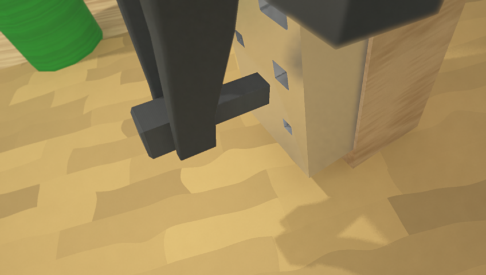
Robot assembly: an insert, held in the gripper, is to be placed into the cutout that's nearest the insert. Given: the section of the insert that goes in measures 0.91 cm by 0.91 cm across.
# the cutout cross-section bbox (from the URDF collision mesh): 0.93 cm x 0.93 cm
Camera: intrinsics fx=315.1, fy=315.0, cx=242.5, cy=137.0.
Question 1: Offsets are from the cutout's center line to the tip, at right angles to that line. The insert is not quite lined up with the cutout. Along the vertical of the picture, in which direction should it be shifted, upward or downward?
Upward
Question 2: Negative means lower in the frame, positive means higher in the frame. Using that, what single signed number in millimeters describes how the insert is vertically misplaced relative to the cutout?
-0.9 mm
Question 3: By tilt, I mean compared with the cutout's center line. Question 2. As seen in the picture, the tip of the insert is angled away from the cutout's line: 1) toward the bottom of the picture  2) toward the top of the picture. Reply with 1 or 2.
1
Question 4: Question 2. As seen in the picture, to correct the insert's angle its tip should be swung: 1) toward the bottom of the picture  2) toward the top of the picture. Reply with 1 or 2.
2
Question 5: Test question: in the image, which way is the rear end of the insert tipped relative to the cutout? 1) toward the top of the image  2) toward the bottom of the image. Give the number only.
1
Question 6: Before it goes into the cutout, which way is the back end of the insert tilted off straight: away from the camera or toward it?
The back end is tilted 8° toward the camera.
